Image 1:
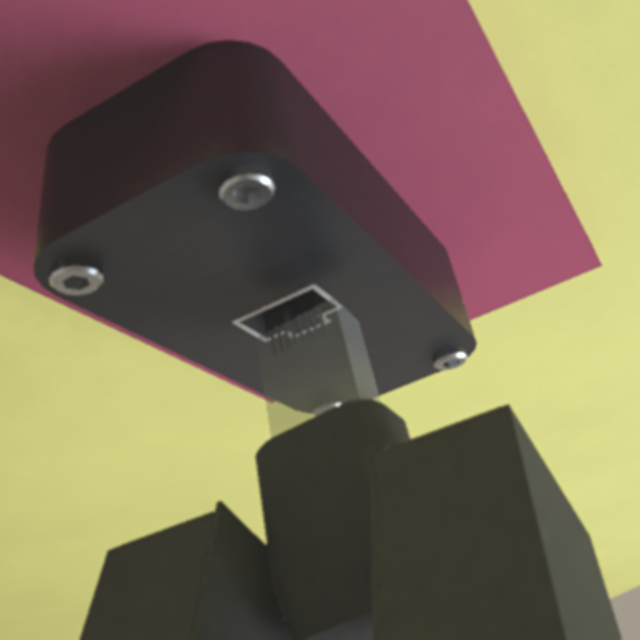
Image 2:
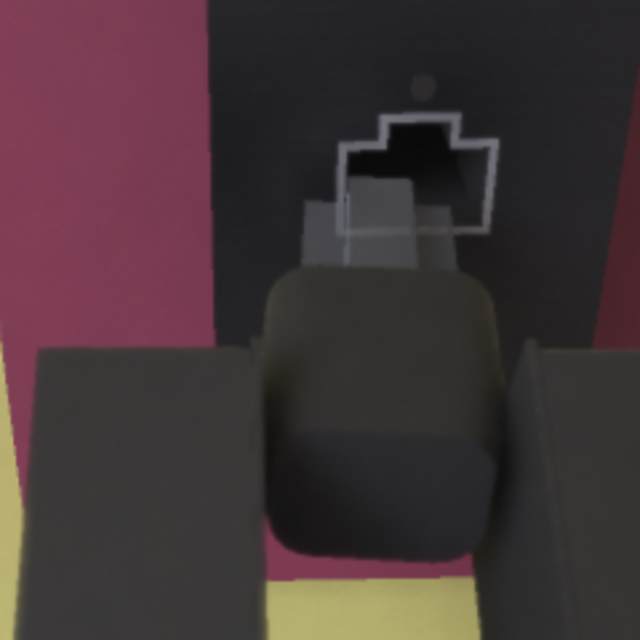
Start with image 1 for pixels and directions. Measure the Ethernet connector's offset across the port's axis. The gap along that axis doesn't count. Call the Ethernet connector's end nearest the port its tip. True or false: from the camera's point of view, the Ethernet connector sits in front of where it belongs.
True

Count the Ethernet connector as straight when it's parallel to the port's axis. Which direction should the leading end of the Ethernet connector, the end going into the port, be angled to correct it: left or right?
right

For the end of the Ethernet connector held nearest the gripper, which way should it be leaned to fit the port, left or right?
left

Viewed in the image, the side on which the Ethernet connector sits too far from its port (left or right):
Right

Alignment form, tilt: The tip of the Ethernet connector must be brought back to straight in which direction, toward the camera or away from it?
The tip must be brought back 6° toward the camera.

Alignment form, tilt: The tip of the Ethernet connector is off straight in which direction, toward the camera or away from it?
The tip is off straight by 6° away from the camera.

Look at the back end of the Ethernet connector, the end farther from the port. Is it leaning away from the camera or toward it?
Toward it
